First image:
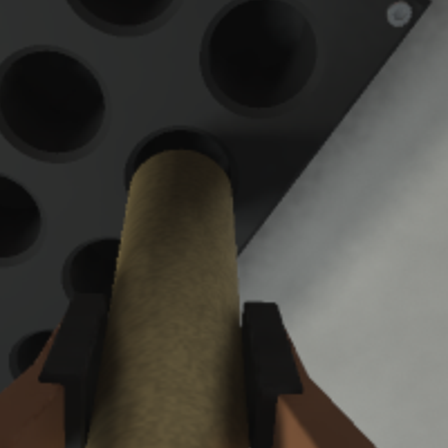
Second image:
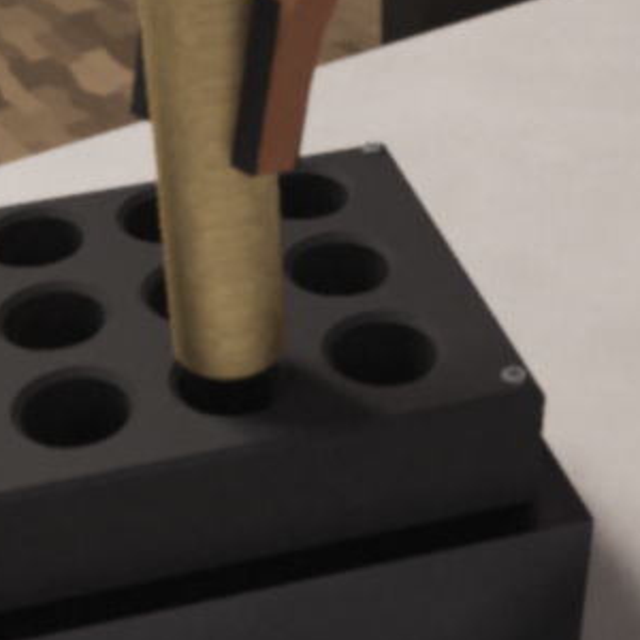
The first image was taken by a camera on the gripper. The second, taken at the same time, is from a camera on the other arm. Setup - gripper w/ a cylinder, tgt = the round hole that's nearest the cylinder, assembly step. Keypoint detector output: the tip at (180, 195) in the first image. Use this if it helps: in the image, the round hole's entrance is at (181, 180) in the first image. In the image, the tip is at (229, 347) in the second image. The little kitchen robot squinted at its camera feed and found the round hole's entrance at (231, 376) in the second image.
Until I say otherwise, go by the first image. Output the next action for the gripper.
It's lined up and straight, so slide it straight in.
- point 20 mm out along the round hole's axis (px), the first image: (179, 219)
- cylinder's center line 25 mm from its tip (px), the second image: (222, 254)
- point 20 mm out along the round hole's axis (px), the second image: (226, 303)
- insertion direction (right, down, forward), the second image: [0.05, 0.80, 0.59]
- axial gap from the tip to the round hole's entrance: 8 mm
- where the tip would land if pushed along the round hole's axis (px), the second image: (231, 376)
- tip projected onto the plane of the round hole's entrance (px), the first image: (181, 180)
